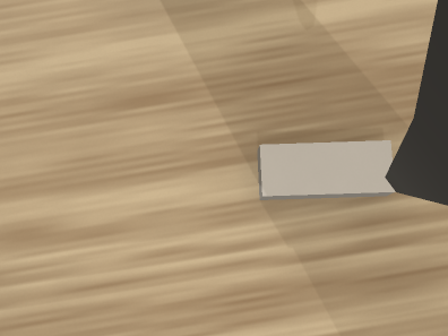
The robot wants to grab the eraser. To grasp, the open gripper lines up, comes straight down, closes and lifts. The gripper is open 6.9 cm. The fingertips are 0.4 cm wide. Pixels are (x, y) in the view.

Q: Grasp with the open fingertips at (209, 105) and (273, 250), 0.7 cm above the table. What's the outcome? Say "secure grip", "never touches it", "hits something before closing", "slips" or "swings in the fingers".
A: never touches it
